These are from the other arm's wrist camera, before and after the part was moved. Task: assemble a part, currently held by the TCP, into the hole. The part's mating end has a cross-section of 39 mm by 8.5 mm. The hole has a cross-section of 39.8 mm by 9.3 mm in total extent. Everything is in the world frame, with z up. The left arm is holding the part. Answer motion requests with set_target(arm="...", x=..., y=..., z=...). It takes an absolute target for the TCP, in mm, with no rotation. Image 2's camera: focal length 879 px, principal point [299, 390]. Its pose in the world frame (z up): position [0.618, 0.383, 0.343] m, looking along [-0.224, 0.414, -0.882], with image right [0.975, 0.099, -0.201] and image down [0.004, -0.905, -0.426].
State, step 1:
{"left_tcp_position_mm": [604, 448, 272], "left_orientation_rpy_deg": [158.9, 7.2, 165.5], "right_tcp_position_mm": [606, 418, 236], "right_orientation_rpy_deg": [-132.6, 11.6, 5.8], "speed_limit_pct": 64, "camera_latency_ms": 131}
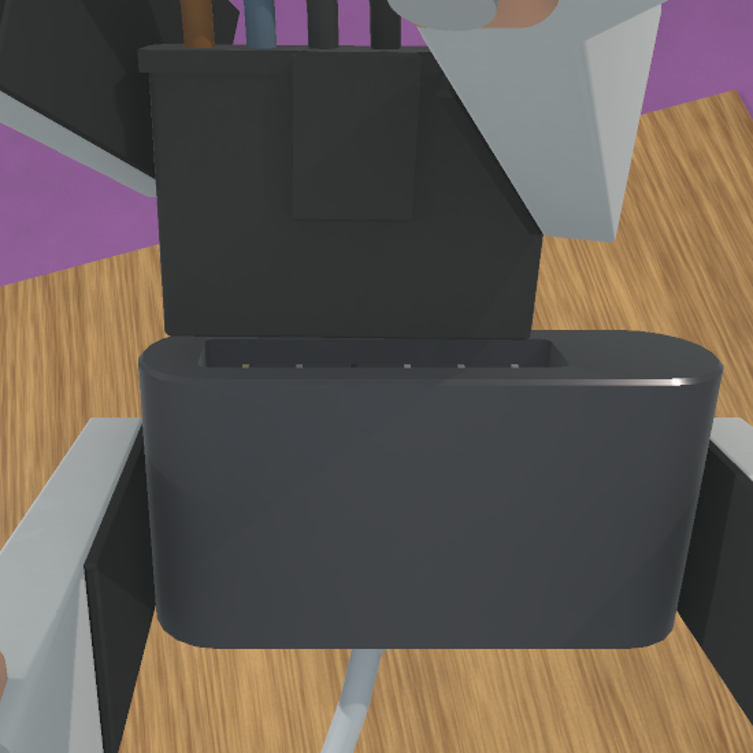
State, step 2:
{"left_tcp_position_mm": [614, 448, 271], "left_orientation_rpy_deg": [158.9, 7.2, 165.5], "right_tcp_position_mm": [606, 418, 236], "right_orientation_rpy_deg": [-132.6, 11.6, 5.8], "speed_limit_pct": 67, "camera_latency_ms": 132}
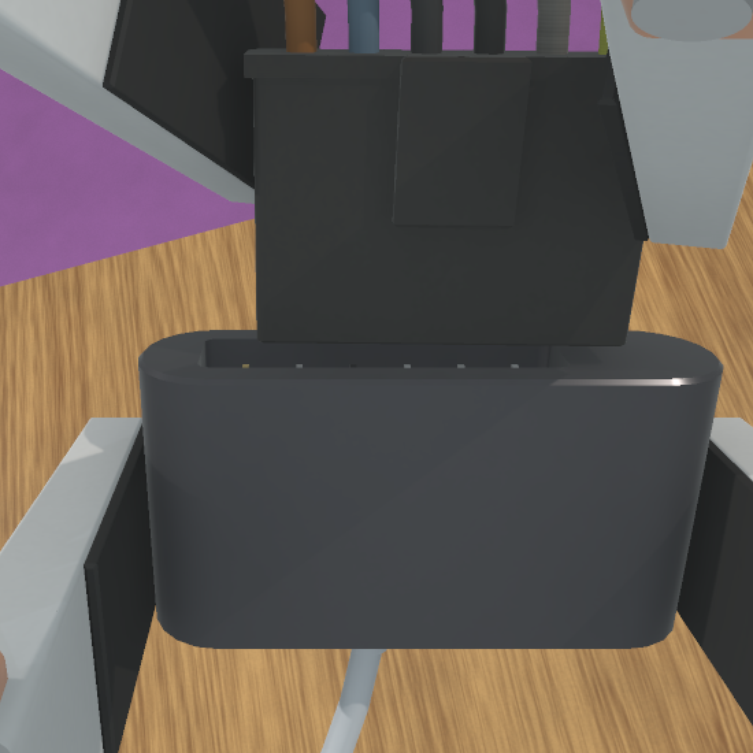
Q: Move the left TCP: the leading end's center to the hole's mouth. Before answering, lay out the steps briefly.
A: Now at [614, 448, 271]
Move by [-6, -2, -1]
x: 614 - 6 = 608
y: 448 - 2 = 446
z: 271 - 1 = 270
=> set_target(arm="left", x=608, y=446, z=270)
